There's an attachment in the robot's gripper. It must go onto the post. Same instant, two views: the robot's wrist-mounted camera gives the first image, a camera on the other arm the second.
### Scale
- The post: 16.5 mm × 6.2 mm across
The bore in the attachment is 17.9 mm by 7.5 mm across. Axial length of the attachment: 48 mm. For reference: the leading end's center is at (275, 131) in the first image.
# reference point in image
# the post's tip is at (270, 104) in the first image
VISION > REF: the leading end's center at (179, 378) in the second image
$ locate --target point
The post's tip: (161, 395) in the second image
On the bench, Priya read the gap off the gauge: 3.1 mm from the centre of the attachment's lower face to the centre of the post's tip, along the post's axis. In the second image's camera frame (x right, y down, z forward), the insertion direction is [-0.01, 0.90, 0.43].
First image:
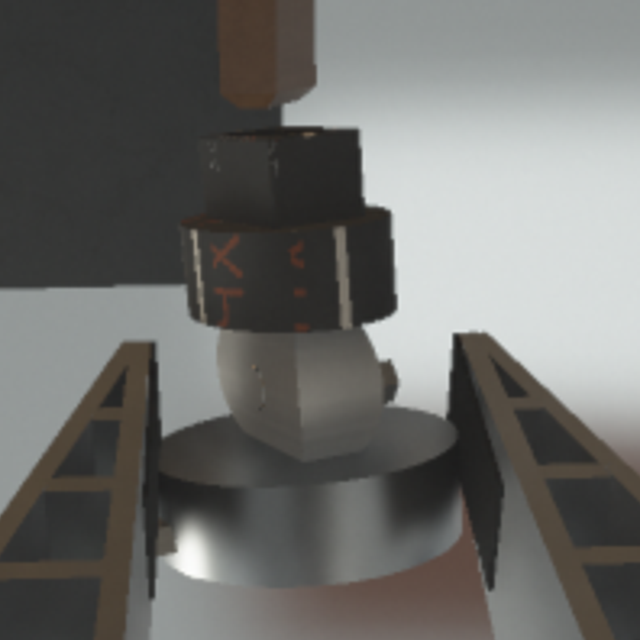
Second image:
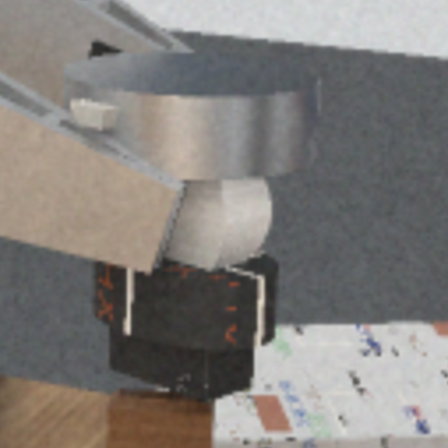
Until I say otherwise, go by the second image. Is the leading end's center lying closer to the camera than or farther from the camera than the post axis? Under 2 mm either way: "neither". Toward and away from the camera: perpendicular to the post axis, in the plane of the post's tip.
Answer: neither

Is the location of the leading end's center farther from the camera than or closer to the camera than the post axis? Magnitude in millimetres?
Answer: 0.5 mm closer

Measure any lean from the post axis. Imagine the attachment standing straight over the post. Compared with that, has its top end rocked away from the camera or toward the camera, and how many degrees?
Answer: Away from the camera, 4 degrees.

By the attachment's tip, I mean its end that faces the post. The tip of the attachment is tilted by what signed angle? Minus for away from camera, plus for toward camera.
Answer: +4°

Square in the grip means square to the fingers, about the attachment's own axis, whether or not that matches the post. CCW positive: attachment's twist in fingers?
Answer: -21°

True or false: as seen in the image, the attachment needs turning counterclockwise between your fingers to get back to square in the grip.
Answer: True

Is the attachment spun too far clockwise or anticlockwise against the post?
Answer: clockwise
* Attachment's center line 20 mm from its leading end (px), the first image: (290, 308)
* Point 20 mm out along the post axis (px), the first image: (273, 286)
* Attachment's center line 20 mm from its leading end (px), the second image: (184, 254)
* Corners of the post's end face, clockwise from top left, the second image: (120, 388), (205, 393), (203, 401), (118, 396)
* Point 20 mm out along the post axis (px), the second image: (165, 275)
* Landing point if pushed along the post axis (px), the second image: (179, 396)
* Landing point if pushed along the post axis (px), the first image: (274, 102)

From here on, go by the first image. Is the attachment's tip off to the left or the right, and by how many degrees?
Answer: The left, 4°

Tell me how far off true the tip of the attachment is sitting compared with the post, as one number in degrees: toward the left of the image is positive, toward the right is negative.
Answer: 4°
